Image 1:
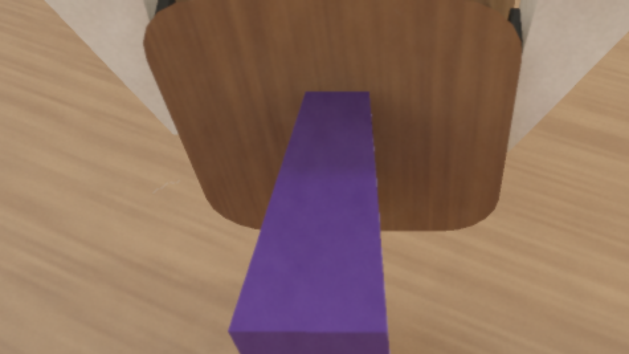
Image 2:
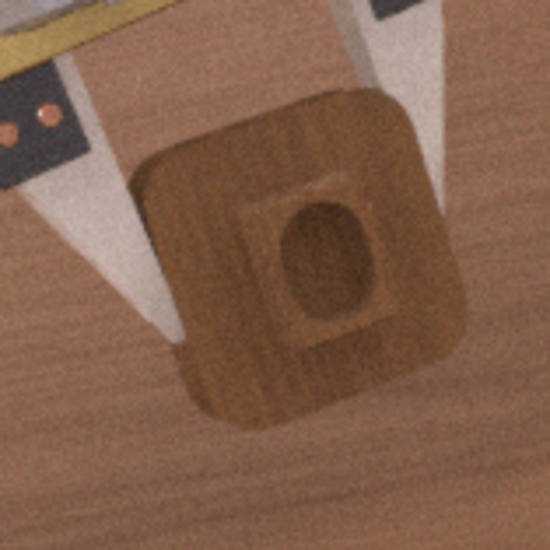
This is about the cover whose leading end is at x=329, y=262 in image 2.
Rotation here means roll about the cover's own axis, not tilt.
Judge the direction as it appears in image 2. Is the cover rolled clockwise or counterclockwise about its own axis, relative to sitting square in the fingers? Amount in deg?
5° clockwise
